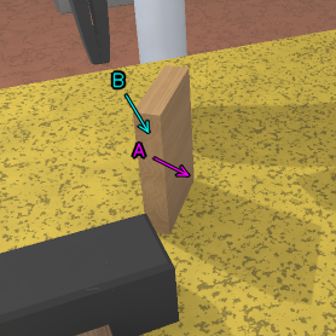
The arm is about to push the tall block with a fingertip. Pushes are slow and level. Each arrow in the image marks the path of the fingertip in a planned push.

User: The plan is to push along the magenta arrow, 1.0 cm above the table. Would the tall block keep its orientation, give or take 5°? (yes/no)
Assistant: no
